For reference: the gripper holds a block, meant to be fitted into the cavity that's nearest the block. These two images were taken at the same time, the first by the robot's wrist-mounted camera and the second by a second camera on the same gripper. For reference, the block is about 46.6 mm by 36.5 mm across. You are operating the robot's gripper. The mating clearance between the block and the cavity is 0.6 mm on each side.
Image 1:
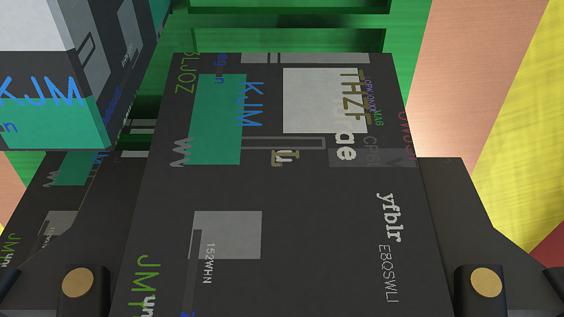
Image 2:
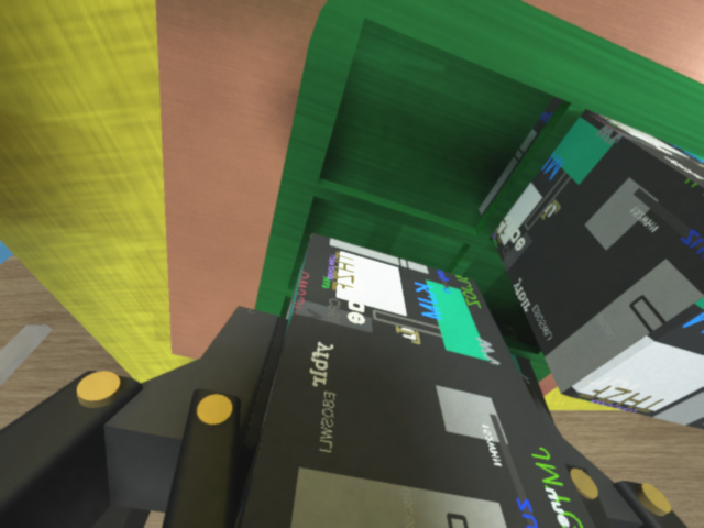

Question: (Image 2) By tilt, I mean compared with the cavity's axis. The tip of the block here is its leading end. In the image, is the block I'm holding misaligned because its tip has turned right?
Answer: No

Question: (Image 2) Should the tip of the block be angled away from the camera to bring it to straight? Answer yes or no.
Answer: no

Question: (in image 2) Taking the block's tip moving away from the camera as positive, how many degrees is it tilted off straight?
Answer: 7°

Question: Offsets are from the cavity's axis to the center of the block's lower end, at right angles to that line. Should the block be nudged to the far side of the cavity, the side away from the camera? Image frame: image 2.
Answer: No

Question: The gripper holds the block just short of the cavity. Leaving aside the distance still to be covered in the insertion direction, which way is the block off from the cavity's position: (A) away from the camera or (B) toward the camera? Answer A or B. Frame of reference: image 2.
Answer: A
